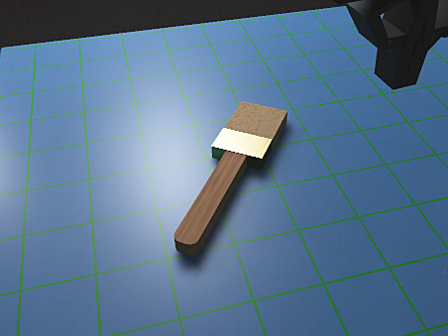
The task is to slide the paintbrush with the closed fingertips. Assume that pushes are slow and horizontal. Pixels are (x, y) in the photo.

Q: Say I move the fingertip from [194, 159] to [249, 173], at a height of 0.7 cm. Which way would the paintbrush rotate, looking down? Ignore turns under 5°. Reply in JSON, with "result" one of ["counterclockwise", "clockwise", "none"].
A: {"result": "counterclockwise"}
